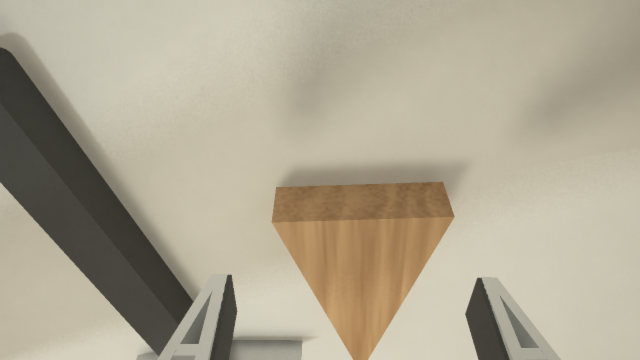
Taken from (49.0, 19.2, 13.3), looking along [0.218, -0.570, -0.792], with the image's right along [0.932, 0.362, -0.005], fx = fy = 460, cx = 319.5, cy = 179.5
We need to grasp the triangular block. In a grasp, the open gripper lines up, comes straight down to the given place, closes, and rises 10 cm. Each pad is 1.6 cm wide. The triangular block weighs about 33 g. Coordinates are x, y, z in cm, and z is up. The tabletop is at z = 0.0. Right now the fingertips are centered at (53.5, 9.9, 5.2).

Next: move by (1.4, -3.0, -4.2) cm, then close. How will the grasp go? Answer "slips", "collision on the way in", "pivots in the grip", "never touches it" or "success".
success
